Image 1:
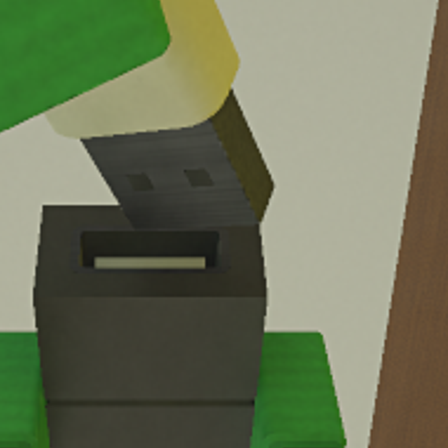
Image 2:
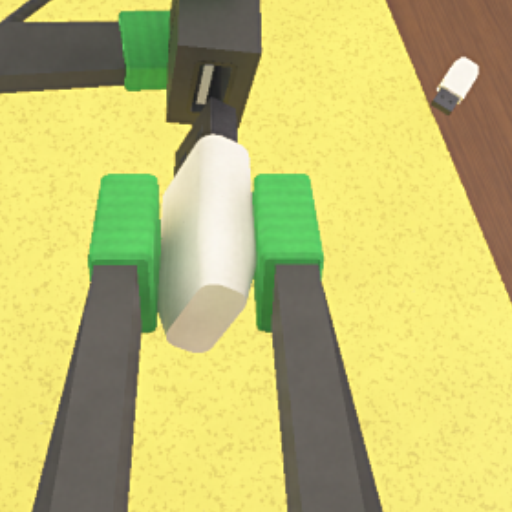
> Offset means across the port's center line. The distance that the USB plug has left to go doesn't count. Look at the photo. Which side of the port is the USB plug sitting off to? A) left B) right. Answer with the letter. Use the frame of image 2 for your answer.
A
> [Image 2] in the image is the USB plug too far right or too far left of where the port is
too far left
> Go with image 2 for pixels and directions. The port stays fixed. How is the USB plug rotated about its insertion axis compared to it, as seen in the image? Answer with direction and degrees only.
clockwise 21 degrees
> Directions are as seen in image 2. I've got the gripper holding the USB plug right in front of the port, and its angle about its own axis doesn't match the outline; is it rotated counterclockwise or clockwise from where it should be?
It's rotated 21° clockwise from where it should be.
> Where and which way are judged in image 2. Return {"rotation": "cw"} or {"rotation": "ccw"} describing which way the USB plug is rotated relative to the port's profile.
{"rotation": "cw"}
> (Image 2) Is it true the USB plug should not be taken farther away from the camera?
Yes
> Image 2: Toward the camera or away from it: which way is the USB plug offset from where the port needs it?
Away
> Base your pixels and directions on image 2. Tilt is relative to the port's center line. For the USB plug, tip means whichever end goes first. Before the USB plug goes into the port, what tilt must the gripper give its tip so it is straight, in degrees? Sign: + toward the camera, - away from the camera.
+24°
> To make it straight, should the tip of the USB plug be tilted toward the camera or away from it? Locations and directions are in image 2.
The tip should be tilted 24° toward the camera.
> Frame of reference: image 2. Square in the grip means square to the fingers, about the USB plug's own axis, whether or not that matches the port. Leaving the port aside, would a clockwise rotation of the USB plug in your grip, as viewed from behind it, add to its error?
Yes
